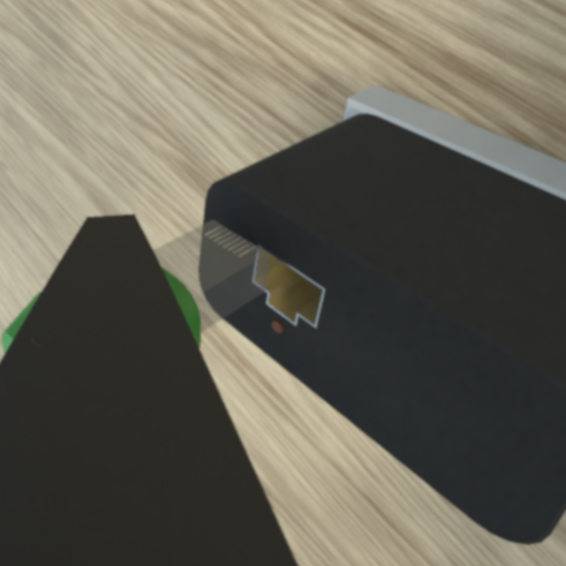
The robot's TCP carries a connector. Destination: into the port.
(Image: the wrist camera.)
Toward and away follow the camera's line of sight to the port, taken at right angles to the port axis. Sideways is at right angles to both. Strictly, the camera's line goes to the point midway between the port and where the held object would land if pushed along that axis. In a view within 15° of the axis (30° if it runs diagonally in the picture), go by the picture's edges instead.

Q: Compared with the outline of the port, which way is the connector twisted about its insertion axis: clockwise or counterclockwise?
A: It's twisted counterclockwise.
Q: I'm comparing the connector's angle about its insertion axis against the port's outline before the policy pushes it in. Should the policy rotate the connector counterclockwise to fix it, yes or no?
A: No.
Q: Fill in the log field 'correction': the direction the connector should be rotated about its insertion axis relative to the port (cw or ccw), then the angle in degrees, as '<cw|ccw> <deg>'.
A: cw 6
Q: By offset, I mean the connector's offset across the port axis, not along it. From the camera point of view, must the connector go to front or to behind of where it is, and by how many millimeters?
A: To front, 1 mm
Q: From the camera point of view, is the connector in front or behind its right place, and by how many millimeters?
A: Behind, 1 mm
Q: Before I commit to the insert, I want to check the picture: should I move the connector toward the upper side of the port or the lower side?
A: Move it toward the lower side in the picture.
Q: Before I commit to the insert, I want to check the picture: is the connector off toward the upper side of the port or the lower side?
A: It's off toward the upper side in the picture.
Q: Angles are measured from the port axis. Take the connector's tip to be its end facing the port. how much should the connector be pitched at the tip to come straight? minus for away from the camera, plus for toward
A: -3°
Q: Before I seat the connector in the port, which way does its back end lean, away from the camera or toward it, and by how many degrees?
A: Away from the camera, by 3 degrees.
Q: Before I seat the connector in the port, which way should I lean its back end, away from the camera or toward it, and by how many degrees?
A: Toward the camera, by 3 degrees.
